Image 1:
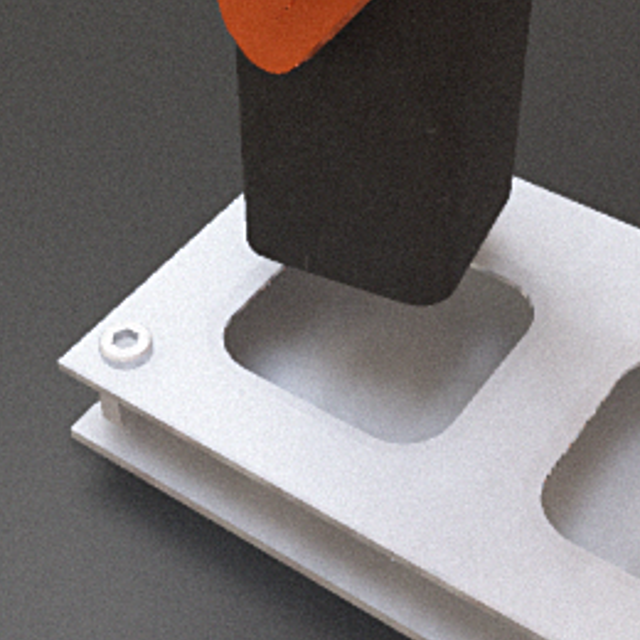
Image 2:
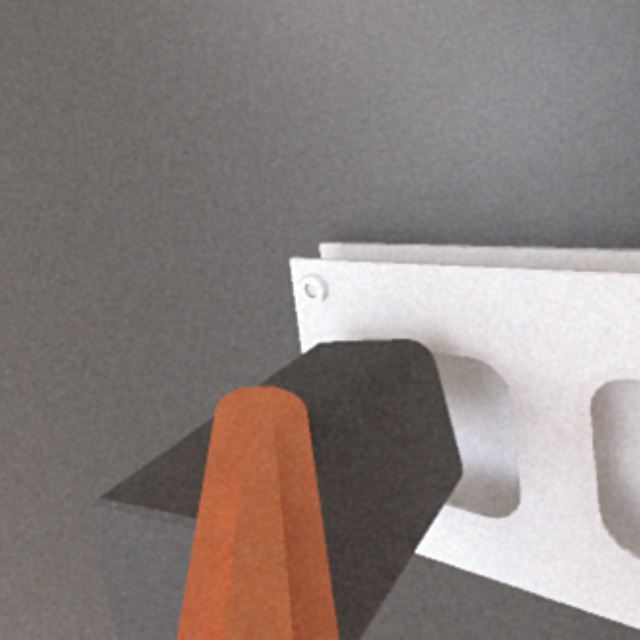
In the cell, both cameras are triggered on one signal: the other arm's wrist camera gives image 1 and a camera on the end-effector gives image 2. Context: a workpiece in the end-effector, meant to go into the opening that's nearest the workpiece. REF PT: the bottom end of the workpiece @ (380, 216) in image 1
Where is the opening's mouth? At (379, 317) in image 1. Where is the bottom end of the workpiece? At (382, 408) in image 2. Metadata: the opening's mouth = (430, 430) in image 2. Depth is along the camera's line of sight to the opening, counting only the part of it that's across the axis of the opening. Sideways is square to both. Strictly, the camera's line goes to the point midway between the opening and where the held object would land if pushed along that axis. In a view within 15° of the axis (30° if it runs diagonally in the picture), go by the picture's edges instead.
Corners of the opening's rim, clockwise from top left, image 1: (199, 340), (344, 199), (554, 294), (421, 457)
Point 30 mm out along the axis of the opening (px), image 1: (389, 107)
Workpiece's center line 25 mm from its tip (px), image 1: (385, 33)
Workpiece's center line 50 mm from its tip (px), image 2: (178, 618)
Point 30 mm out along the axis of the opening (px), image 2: (351, 536)
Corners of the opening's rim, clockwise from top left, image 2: (348, 342), (506, 364), (523, 530), (366, 485)
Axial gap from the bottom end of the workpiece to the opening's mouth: 7.7 mm
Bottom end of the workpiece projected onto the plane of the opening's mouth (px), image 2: (400, 388)
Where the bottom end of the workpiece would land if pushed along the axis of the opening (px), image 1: (378, 265)

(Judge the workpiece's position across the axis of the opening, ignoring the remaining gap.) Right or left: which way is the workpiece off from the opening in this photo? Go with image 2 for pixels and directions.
It's off to the left.

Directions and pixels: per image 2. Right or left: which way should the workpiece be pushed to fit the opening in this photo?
It should be pushed to the right.

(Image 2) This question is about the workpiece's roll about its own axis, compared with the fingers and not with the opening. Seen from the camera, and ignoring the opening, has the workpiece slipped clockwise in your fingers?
No

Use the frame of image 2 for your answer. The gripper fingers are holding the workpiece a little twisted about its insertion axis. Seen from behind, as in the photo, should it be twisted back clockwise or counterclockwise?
Clockwise

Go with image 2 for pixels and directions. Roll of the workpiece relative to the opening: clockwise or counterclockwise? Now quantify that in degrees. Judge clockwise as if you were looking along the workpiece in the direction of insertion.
Counterclockwise, 9 deg

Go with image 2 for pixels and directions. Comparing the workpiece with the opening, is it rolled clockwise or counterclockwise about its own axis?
Counterclockwise

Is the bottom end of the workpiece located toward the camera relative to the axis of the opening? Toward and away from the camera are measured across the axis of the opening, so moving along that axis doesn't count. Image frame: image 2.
Yes

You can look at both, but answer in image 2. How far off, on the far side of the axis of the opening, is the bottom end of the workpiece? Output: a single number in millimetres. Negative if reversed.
-2.5

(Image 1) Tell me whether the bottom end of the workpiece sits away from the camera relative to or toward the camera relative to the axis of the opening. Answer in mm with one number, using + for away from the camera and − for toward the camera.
+8.5

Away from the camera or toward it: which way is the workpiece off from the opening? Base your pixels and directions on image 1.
away

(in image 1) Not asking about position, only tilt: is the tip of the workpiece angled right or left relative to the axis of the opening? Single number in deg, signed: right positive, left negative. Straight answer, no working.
+1
